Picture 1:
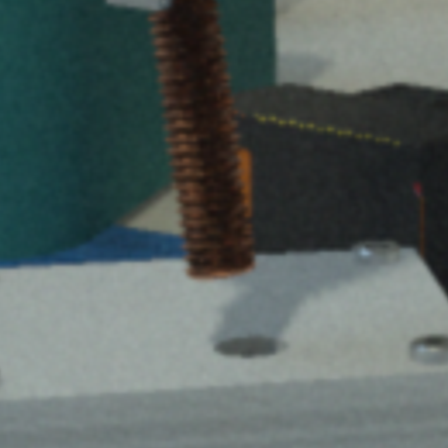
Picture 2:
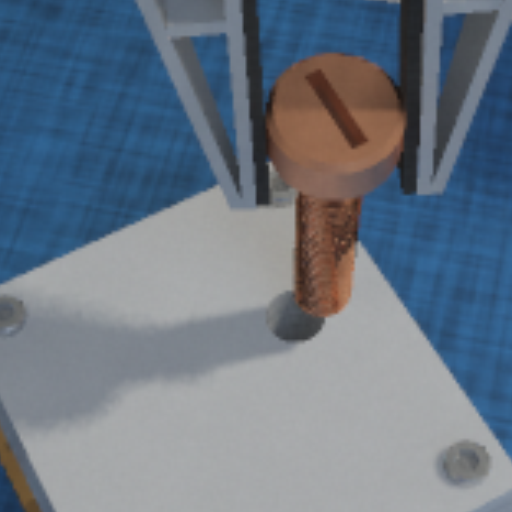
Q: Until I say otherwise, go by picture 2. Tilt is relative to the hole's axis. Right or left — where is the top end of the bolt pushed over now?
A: It is pushed over to the right.
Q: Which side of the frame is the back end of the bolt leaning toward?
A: Right
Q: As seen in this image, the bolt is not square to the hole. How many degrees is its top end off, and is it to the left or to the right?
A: 2 degrees, to the right
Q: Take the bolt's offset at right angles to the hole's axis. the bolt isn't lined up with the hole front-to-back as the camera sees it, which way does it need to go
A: back, away from the camera
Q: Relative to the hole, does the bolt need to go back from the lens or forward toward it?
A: Back from the lens, 1.8 mm.
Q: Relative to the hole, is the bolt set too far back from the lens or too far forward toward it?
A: Too far forward toward the lens, 1.8 mm.
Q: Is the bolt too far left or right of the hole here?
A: right
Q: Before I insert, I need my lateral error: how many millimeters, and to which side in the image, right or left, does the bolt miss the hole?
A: 3.7 mm, right
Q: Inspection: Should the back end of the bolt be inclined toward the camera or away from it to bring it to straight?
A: The back end should be inclined 7° away from the camera.
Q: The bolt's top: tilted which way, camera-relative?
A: Toward the camera.
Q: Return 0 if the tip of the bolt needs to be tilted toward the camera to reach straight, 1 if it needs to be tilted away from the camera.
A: 0
